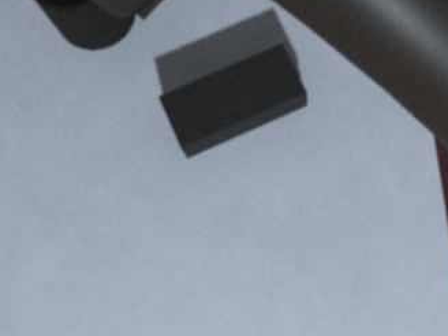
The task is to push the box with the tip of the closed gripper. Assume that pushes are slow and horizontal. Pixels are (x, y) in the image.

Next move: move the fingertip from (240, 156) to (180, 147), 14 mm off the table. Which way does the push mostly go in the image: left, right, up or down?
left

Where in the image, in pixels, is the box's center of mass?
(234, 101)

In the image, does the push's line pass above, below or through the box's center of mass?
Below it

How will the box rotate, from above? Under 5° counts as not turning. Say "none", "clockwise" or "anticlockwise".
clockwise
